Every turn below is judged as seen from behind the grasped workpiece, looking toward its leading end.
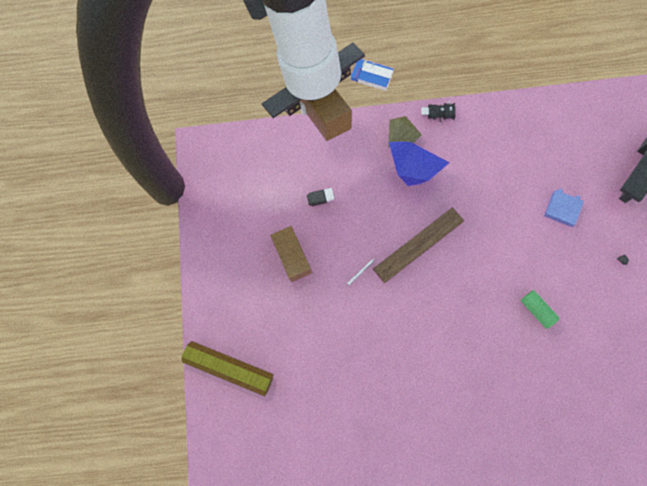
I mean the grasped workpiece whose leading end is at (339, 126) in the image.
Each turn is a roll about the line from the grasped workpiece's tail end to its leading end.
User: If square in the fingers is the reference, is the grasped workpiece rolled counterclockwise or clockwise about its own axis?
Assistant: Counterclockwise
